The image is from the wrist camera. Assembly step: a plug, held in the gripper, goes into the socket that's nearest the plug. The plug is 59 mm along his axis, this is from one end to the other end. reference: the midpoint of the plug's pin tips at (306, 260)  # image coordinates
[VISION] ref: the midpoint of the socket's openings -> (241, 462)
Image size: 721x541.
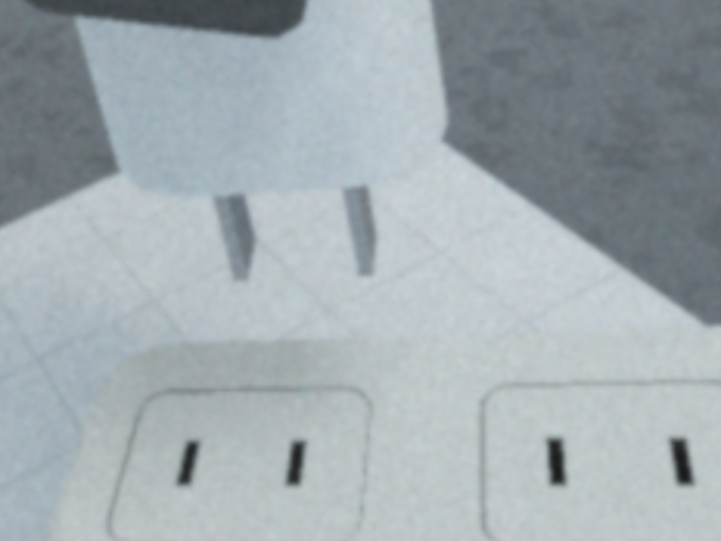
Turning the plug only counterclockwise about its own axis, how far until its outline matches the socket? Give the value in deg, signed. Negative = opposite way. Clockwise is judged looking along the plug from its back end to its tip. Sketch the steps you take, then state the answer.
Across its tip, its midline runs from (239, 263) to (376, 257)
Matched to the socket, that would run from (239, 263) to (376, 257)
So it's rolled about 0°
So: 0
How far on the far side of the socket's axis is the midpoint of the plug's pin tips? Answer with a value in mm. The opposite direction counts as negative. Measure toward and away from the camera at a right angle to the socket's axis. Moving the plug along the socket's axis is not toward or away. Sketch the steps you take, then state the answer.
Tip at (306, 260), socket at (241, 462)
Gap along the axis ≈ 29.1 mm
Pushed straight in, it lands at (350, 462)
Its miss has a component of 25.8 px to the near side
Scale that way ≈ 6.83 px/mm
Offset = 25.8 / 6.83 = 3.8 mm
So: -3.8
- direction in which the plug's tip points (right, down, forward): [0.21, 0.86, 0.46]
